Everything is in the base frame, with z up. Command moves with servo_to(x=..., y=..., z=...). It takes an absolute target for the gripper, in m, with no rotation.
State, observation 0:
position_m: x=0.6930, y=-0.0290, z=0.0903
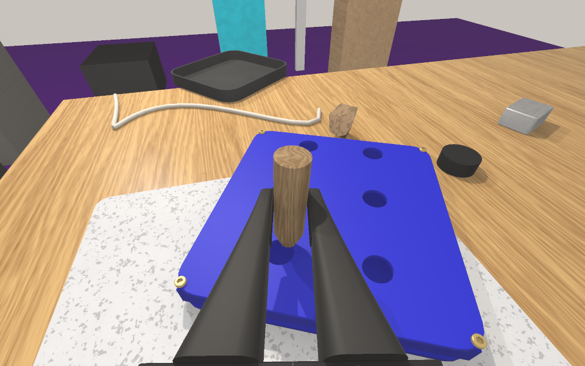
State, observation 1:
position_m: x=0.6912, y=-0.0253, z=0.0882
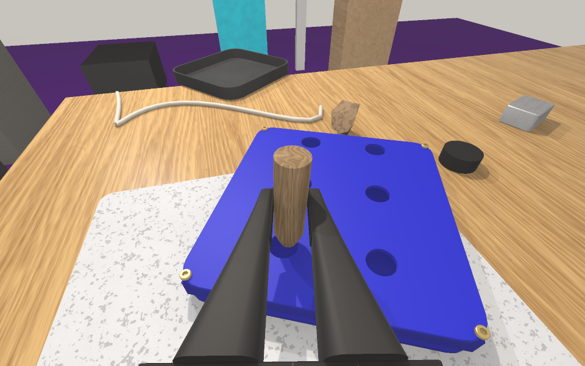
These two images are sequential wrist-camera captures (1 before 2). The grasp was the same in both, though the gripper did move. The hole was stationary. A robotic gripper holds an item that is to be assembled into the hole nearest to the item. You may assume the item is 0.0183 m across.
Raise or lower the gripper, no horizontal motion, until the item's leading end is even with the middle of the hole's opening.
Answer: servo_to(x=0.6912, y=-0.0253, z=0.0855)
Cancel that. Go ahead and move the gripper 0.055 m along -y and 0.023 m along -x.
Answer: servo_to(x=0.6682, y=-0.0803, z=0.0882)
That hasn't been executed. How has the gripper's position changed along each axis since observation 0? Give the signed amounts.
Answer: x=-0.0018, y=0.0037, z=-0.0021
